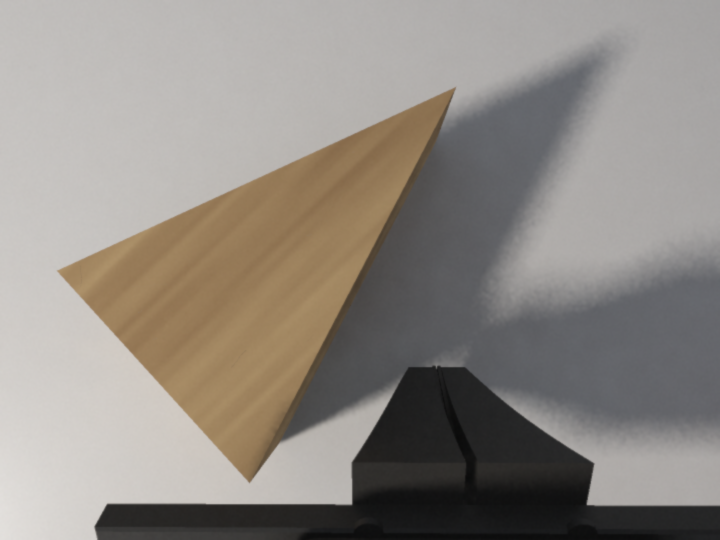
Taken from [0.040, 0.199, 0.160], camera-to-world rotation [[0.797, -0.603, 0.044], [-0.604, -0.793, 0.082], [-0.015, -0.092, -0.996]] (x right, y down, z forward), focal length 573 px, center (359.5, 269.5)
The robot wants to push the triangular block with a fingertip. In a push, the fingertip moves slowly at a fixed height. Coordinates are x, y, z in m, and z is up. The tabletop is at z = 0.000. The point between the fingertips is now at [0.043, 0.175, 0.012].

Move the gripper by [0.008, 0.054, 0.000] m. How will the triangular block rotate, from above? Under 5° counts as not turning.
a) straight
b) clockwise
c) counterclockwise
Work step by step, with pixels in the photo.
The push goes from [435, 389] to [331, 204].
In the photo, it goes mostly up.
The center of mass is at [271, 282]. Projected to the push's height, it's at [275, 284].
The push's line passes right of the center of mass.
Pushing up, right of the center of mass, turns it counterclockwise.
Answer: c
